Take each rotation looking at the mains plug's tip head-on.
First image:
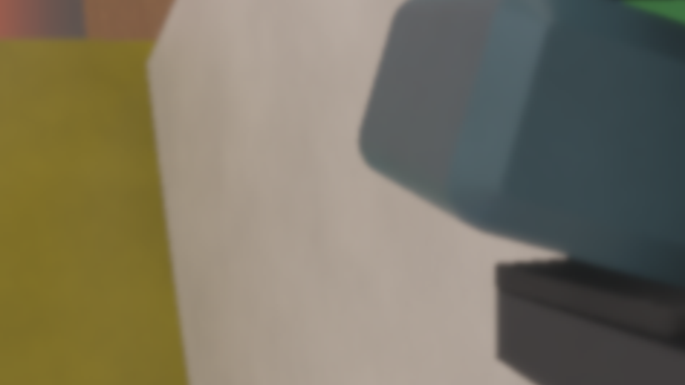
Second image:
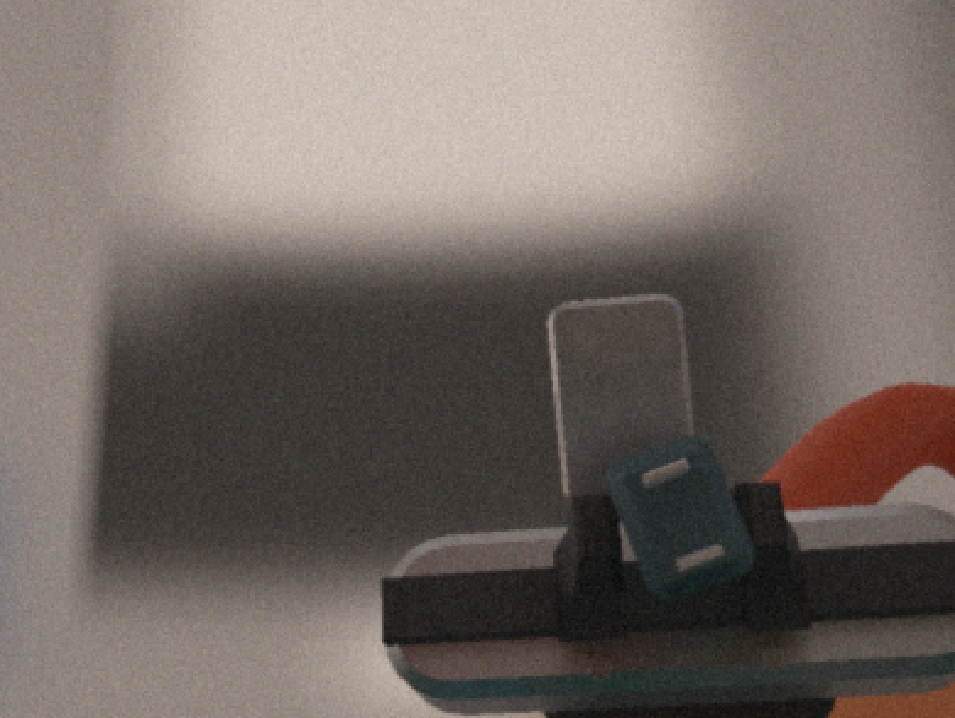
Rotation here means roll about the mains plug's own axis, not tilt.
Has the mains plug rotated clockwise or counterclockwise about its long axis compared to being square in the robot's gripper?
Counterclockwise
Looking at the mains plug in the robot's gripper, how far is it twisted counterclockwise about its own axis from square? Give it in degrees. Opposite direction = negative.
17
